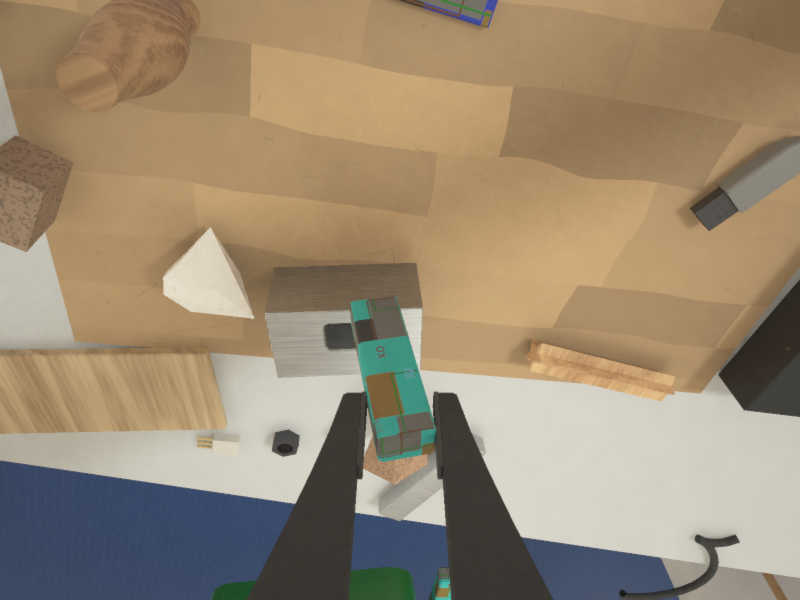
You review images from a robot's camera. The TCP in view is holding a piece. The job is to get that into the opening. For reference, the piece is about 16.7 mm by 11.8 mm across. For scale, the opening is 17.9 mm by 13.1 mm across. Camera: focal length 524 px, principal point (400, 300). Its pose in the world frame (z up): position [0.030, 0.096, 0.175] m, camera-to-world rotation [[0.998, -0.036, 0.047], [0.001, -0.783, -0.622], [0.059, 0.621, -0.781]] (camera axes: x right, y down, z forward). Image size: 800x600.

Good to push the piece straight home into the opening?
Not yet. Swing the piece's tail end 8° left and 4° closer to the camera, pivoting on its tip. Move the piece 8.9 mm left and 15.8 mm farther from the camera. Then push it straight in.

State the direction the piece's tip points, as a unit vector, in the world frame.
[-0.14, 0.07, -0.99]

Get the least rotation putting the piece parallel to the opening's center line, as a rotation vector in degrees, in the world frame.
[-4, -8, 0]

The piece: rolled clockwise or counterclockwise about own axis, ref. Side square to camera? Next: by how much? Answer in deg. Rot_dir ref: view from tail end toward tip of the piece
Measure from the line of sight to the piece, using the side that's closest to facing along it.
Clockwise, 9°

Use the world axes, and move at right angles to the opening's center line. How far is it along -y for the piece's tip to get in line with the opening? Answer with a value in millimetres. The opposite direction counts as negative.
15.4

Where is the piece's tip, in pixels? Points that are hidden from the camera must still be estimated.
(373, 309)

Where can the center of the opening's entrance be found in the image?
(348, 337)

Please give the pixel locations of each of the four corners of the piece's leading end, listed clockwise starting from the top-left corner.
(352, 301), (394, 296), (394, 316), (353, 321)

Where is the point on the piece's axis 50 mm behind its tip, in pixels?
(402, 428)

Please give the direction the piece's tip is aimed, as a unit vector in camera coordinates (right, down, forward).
[-0.20, -0.66, 0.72]

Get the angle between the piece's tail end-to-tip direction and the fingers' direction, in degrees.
13°

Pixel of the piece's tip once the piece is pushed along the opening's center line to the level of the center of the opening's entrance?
(373, 304)
